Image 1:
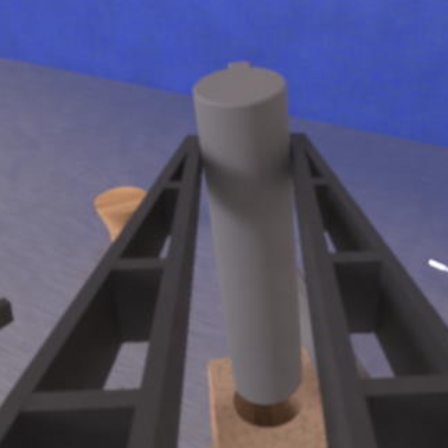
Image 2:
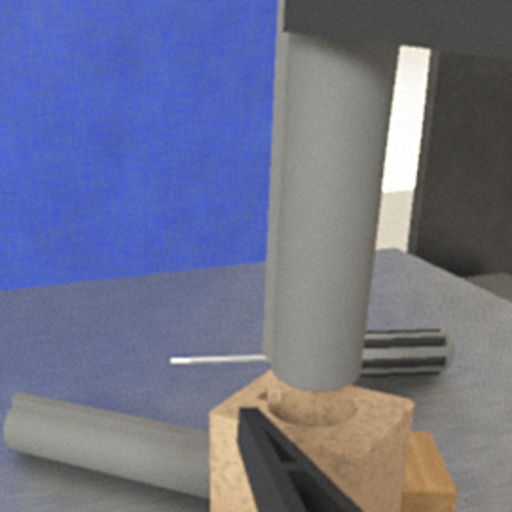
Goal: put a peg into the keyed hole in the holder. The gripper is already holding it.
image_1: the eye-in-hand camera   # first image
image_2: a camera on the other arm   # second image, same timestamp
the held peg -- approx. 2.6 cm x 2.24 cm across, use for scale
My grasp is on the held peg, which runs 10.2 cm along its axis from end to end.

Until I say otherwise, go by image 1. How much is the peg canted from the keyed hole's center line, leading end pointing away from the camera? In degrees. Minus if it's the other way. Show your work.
If it were straight, the peg would be seen about 44° from end-on
It's seen about 40° from end-on
Its back end leans 44 - 40 = 4° toward the camera, so its leading end points away from the camera
So: 4

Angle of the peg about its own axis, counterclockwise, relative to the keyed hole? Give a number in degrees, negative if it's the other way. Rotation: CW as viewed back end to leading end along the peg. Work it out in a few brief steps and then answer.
Across its leading end, its midline runs from [235, 378] to [301, 372]
Matched to the keyed hole, that would run from [235, 382] to [300, 369]
So it's rolled about 9° clockwise
So: -9
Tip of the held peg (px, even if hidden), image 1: [268, 375]
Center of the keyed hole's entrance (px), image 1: [268, 398]
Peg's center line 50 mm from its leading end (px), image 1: [256, 253]
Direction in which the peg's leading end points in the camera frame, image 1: [0.05, 0.86, 0.50]
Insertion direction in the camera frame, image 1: [-0.01, 0.90, 0.44]
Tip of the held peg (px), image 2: [315, 370]
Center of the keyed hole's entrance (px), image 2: [311, 406]
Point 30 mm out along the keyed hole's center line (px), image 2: [319, 296]
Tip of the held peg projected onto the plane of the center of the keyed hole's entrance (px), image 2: [312, 407]
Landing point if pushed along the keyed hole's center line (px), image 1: [268, 399]

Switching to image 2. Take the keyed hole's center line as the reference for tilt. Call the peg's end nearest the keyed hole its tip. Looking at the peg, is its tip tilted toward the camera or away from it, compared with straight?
away

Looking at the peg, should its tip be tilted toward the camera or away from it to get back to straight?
toward
